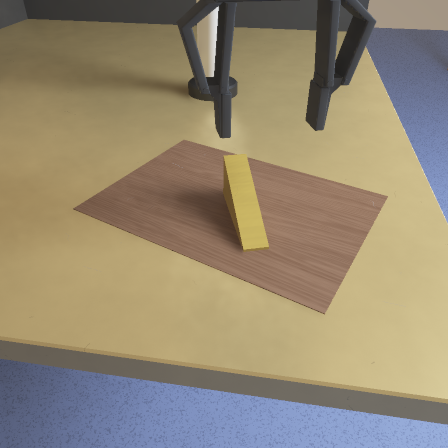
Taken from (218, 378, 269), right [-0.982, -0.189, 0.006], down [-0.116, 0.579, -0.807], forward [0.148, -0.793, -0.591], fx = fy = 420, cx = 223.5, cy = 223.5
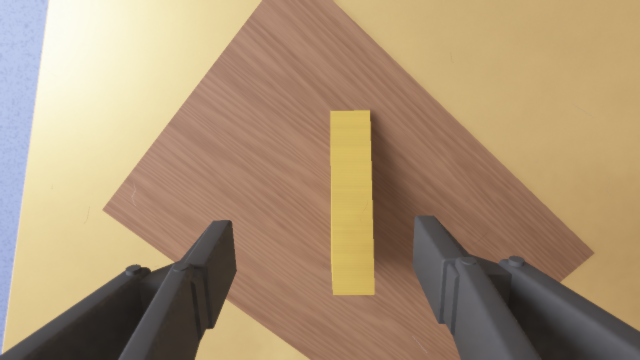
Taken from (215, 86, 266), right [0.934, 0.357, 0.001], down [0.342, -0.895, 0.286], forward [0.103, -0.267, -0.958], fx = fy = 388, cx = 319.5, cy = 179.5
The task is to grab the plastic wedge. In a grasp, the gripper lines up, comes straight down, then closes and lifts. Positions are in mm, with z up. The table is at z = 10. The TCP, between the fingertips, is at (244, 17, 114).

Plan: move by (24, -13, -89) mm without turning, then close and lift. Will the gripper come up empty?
No.

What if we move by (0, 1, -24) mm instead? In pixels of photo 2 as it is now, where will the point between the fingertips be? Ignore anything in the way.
(323, 221)

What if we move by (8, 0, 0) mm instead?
(340, 250)
